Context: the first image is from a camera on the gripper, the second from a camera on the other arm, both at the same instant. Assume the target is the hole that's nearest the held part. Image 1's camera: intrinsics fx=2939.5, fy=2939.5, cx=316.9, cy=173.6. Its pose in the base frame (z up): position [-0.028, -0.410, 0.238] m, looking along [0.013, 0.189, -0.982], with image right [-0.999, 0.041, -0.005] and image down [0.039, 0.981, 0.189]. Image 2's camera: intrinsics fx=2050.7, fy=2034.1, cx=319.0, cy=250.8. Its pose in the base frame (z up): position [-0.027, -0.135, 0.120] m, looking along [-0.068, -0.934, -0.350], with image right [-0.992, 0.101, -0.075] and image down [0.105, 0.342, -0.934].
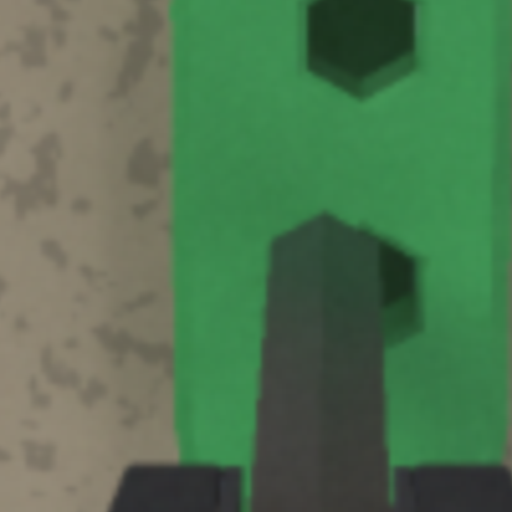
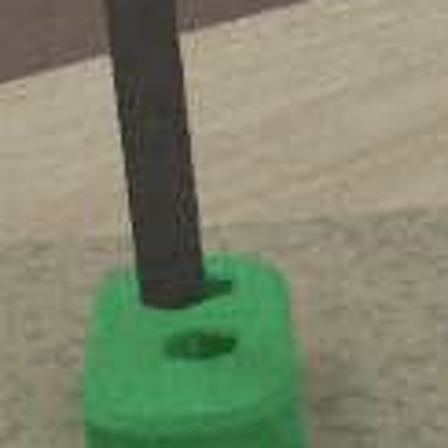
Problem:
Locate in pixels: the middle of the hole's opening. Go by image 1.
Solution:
(361, 293)

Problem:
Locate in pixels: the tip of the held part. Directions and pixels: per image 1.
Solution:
(324, 268)

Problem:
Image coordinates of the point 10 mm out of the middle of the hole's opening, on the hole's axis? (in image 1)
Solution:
(363, 325)

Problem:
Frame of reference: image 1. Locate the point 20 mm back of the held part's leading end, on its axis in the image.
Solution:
(322, 356)

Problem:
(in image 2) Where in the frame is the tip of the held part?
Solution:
(174, 297)

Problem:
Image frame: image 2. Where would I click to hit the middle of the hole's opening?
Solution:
(201, 343)

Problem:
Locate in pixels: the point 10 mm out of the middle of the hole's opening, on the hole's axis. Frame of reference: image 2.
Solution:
(193, 265)

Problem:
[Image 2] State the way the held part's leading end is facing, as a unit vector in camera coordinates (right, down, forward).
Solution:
[0.07, 0.91, 0.42]

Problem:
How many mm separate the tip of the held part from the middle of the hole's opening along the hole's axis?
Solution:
5.0 mm

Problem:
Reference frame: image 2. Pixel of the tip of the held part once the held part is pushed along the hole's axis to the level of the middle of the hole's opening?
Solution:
(178, 336)

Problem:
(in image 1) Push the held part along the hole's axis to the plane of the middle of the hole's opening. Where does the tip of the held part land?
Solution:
(324, 253)

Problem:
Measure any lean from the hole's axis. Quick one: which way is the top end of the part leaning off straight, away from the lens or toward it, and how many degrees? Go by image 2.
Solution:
Toward the lens, 4°

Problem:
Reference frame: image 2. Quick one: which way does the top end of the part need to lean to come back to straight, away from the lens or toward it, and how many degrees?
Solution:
Away from the lens, 4°

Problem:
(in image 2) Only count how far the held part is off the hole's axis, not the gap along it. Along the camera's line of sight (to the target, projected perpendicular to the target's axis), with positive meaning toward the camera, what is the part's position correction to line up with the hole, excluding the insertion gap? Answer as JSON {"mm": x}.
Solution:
{"mm": 3.1}

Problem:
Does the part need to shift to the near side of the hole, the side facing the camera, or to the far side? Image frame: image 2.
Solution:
near
